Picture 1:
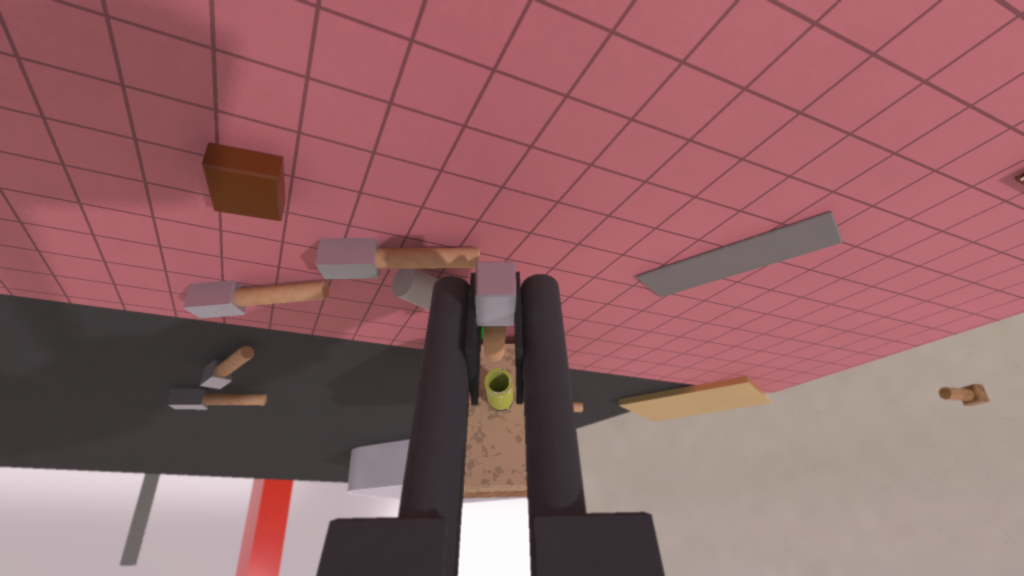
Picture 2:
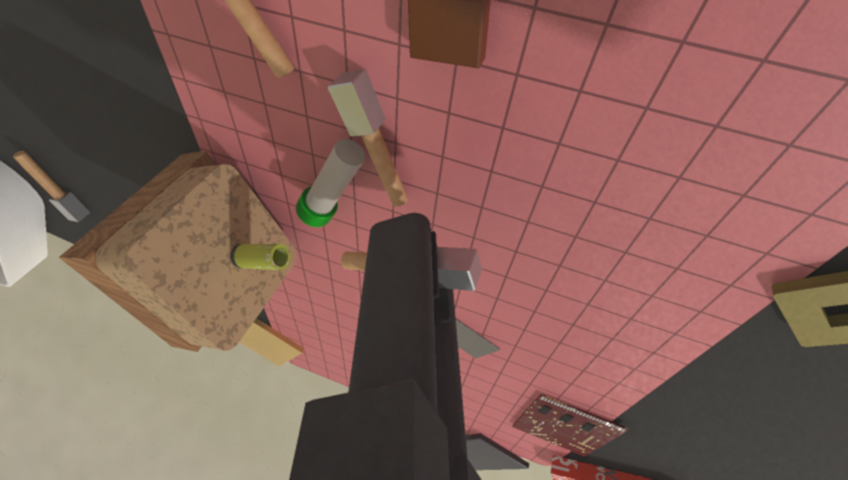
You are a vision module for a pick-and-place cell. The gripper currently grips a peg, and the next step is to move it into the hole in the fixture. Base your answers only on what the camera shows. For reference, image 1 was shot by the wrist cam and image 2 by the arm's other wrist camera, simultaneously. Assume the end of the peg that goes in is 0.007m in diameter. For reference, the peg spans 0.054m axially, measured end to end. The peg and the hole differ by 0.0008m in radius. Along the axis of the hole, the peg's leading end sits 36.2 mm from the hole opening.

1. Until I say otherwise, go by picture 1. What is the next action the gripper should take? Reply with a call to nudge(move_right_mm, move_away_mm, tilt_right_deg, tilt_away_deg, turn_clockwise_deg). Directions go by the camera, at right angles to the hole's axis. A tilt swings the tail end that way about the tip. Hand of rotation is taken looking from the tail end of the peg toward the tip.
nudge(0.2, 0.5, -3, 0, 0)
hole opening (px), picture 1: (498, 381)
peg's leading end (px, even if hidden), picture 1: (494, 352)
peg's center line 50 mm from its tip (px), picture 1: (495, 285)
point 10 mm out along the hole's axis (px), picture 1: (497, 374)
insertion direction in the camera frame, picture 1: [0.02, 0.46, 0.89]
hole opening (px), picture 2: (280, 257)
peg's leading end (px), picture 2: (345, 259)
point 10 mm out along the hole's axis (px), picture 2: (297, 257)
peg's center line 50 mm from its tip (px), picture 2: (464, 269)
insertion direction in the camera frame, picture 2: [-0.88, 0.00, 0.48]
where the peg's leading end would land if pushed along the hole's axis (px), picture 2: (279, 257)
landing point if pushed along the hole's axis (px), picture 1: (498, 383)
